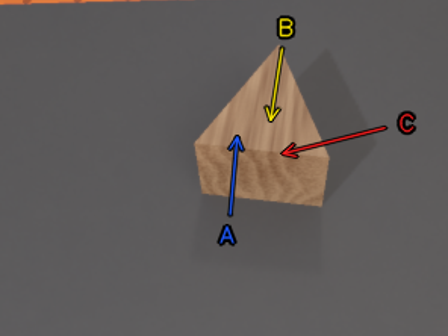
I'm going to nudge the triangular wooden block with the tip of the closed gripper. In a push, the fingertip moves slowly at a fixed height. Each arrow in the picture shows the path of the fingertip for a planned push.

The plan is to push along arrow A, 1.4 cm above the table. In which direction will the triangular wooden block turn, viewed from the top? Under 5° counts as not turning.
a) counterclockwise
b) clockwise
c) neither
b
